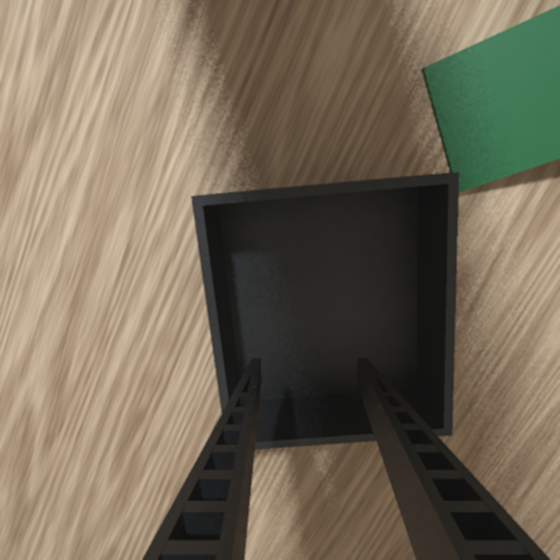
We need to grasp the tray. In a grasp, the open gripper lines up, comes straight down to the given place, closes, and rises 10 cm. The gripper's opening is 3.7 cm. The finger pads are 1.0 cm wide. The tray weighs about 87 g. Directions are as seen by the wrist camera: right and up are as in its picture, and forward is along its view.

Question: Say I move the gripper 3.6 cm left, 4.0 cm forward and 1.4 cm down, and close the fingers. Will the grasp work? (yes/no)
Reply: yes
